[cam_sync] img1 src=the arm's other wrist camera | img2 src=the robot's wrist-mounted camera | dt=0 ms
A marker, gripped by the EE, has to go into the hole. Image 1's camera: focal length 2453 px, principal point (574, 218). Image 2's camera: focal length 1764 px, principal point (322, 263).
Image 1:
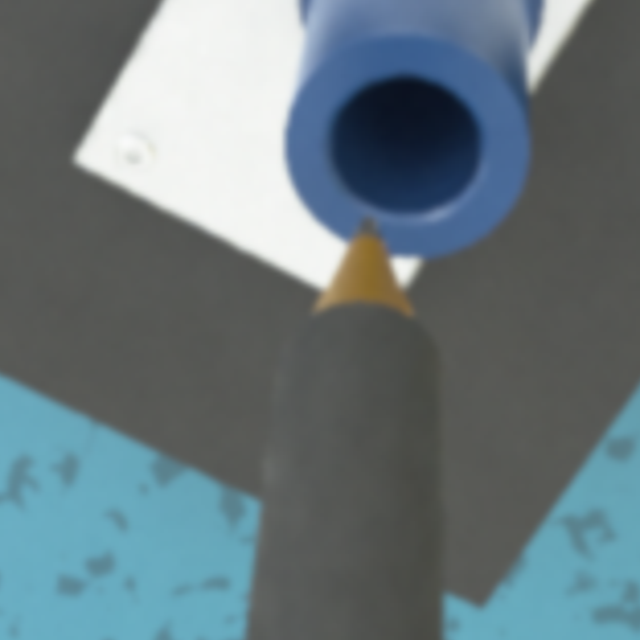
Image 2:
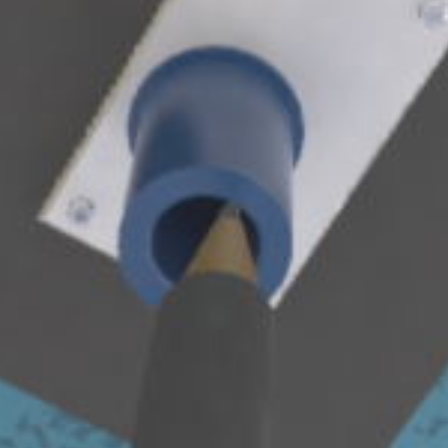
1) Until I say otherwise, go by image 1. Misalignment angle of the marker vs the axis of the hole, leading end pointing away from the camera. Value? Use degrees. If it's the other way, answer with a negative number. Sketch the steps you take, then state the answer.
Leading end at (368, 222)
50 mm back along its center line: (354, 476)
If it were straight, that would be at (334, 490)
The difference has a component of 15.1 px towards the camera
At about 10.5 px/mm, that's 15.1 / 10.5 = 1.4 mm
Its tail end leans asin(1.4 / 50) = 2° that way, so its leading end points away from the camera
Answer: 2
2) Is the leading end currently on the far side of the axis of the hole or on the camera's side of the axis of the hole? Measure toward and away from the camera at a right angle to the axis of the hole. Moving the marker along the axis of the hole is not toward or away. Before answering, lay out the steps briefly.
Image 1: leading end at (368, 222), hole at (406, 149)
Image 2: leading end at (231, 205), hole at (205, 247)
Let g be the gap along the axis, d the offset away from image 1's camera, and s the offset to the right in image 1
s ≈ -2.9 mm
In image 1 it looks 7.6 mm out along the axis: 0.41 g + 0.91 d + 0.01 s = 7.6
In image 2 it looks -6.0 mm out along the axis: 0.44 g - 0.9 d - 0.02 s = -6.0
Solving: g = 1.8 mm, d = 7.6 mm
Answer: Far side
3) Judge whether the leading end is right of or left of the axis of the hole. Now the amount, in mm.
Left, 2.9 mm
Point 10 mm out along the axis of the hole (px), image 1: (401, 192)
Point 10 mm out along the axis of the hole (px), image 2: (202, 280)
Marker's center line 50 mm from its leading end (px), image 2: (204, 402)
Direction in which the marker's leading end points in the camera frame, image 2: [0.01, -0.47, 0.88]
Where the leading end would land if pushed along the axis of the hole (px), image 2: (231, 200)
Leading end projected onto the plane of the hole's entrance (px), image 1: (369, 214)
